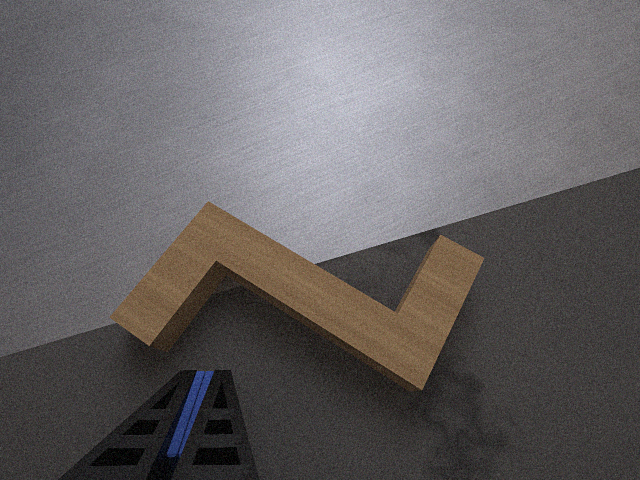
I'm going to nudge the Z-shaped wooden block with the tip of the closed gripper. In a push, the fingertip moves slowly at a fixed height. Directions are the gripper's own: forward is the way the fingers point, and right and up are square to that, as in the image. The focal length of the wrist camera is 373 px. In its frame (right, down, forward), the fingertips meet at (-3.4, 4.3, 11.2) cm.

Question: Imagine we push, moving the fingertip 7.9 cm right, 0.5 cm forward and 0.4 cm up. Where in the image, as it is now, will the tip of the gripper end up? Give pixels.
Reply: (465, 359)

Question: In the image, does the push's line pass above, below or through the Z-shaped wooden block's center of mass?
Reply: Below it

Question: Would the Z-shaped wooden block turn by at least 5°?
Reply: Yes

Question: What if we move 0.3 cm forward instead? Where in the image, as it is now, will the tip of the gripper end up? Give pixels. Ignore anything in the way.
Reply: (210, 376)

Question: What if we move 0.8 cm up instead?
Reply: (204, 363)

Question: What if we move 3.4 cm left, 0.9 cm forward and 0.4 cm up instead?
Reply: (106, 351)
